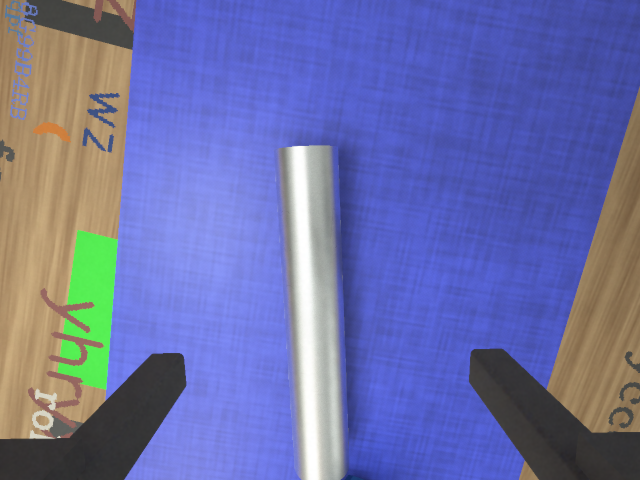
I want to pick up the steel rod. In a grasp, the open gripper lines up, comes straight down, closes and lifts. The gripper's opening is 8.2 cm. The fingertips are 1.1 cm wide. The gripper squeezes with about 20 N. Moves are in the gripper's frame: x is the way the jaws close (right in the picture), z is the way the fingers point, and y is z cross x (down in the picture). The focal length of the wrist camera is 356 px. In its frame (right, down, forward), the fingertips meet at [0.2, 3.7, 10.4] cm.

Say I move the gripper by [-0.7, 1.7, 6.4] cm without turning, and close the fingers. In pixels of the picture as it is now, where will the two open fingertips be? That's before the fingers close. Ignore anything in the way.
[225, 330] and [397, 328]

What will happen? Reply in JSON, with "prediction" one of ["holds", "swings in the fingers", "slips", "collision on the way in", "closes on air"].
{"prediction": "slips"}

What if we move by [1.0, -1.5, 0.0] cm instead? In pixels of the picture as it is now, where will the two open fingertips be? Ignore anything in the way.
[218, 318] and [506, 314]

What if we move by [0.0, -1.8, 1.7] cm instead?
[203, 292] and [450, 288]

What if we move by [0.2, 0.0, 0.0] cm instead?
[192, 368] and [472, 364]

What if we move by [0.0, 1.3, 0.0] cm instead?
[190, 409] and [465, 406]

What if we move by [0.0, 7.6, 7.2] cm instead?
[250, 429] and [405, 428]

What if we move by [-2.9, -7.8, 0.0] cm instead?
[52, 92] and [369, 84]
